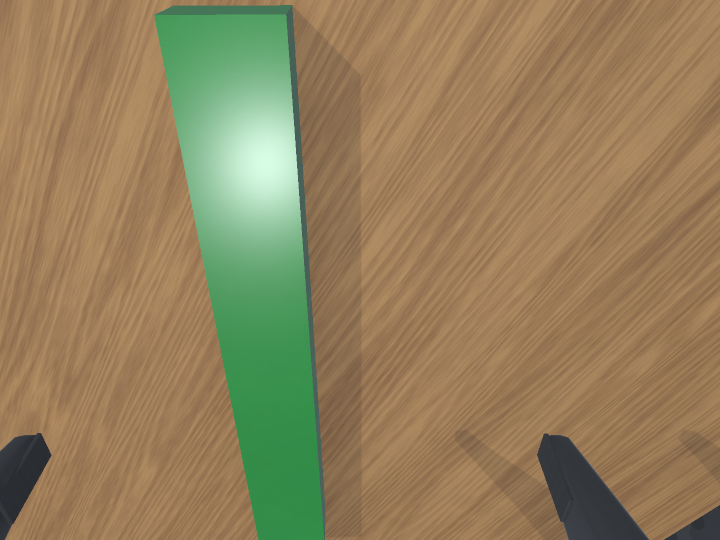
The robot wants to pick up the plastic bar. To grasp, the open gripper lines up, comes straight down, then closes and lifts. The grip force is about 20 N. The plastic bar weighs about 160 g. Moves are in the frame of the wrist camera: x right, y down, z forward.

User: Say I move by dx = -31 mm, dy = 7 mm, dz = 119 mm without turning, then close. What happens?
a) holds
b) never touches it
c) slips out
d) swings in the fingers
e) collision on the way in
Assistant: a

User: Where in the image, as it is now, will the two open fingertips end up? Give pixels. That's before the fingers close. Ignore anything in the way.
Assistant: (140, 369) and (377, 370)

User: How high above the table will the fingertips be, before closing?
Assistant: 8 mm
